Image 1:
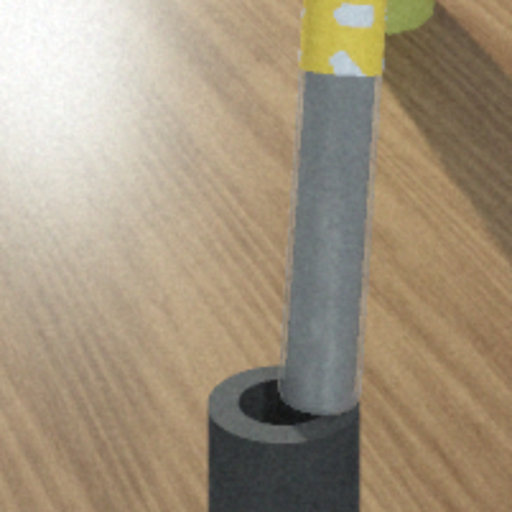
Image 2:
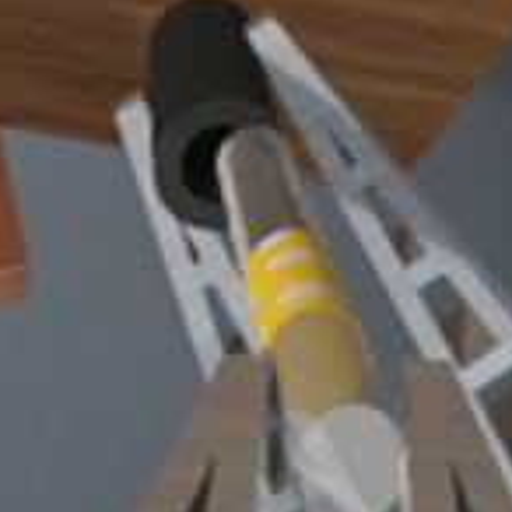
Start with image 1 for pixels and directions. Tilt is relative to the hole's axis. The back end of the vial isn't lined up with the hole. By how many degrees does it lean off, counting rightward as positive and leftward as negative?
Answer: +4°
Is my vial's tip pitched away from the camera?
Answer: No.
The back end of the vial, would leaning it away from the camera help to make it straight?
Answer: No
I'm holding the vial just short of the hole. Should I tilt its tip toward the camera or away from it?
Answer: Away from the camera.
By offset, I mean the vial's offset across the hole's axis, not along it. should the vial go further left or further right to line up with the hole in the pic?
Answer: further left
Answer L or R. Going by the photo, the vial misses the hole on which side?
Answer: R
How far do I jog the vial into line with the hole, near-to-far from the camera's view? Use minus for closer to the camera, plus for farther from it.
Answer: +1.3 mm
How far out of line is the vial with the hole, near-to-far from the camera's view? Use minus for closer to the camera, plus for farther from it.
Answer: -1.3 mm
